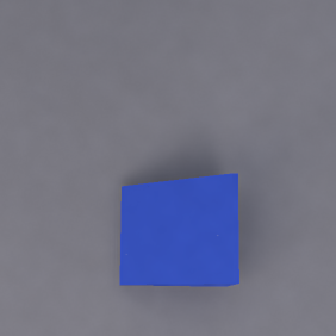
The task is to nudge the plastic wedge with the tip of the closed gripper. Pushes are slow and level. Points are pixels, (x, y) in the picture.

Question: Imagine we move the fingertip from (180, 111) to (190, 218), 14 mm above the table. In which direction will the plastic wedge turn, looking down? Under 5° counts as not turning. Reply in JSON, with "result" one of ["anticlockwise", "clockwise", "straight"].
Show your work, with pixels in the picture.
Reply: In the picture, it goes mostly down.
The center of mass is at (189, 233).
The push's line passes through the center of mass.
Pushing down, through the center of mass, slides it with almost no turn.
Answer: {"result": "straight"}
